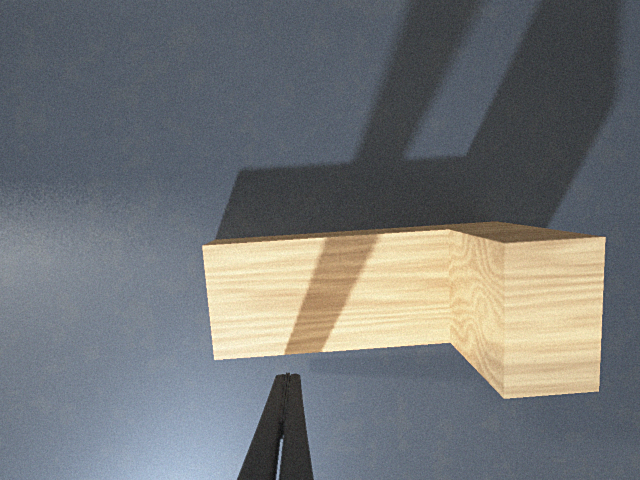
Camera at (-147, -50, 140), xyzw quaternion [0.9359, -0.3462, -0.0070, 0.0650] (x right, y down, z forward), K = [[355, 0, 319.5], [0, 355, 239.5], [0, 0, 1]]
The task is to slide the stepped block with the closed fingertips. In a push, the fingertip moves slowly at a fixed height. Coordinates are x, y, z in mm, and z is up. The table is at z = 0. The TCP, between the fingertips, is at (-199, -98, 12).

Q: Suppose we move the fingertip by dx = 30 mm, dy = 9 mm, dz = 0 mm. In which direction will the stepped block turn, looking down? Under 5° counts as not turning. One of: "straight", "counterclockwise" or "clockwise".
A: clockwise
